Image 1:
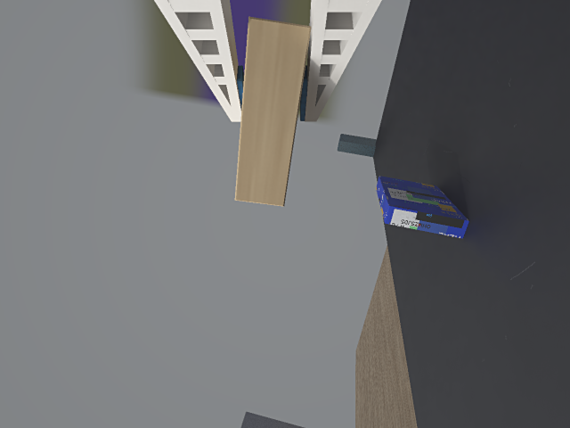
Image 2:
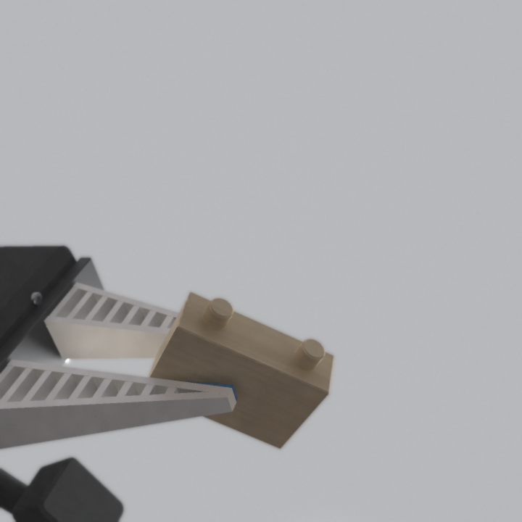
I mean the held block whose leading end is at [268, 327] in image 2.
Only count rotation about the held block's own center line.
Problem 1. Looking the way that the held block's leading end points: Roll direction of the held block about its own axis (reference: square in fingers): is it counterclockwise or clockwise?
clockwise

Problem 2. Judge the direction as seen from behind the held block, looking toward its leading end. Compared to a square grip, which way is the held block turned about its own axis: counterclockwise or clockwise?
clockwise

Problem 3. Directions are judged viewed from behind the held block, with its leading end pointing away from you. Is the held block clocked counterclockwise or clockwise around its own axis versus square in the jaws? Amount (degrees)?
8 degrees clockwise

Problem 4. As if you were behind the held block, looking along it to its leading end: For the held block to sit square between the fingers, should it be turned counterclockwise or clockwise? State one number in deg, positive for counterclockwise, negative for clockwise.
+8
